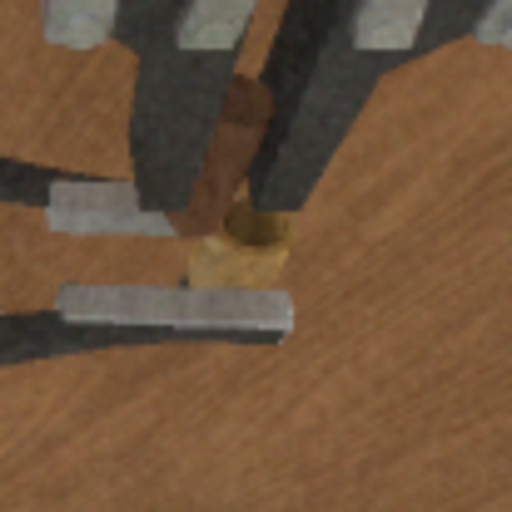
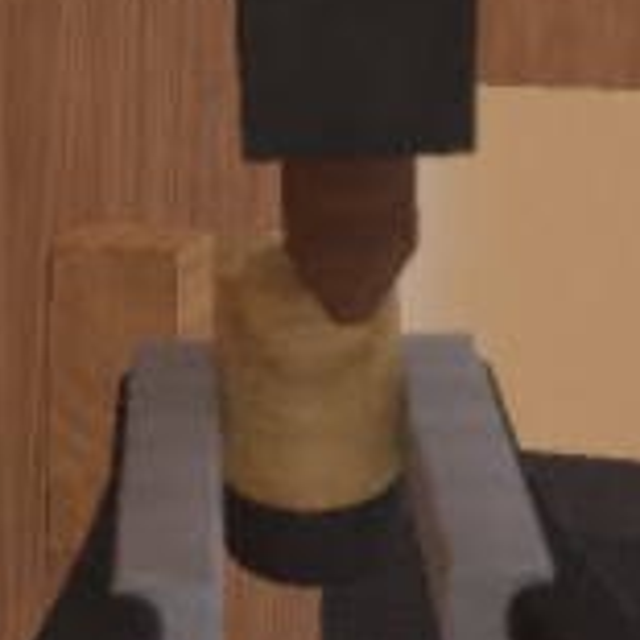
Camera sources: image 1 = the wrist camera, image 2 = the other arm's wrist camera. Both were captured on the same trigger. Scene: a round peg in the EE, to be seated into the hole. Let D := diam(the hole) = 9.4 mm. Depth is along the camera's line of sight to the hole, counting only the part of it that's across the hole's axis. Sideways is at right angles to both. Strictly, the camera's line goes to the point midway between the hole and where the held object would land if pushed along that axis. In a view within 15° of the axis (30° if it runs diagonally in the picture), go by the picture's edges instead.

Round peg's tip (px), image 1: (185, 232)
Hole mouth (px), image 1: (253, 219)
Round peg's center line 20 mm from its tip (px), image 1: (217, 155)
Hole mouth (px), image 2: (305, 257)
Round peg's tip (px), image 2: (351, 318)
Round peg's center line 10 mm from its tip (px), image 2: (349, 180)
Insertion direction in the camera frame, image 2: [0.04, 0.95, 0.31]
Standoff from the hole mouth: 0.2 mm
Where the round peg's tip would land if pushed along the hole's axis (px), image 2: (351, 321)
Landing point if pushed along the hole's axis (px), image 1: (185, 232)
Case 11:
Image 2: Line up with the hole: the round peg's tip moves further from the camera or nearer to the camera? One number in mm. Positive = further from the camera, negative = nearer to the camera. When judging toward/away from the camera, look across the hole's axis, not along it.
10.9
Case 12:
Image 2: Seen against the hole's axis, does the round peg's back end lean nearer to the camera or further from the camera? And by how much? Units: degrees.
Further, 1.5 degrees
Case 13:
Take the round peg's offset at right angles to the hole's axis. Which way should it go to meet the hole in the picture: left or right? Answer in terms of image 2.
Left
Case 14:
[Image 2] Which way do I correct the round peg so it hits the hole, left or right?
left
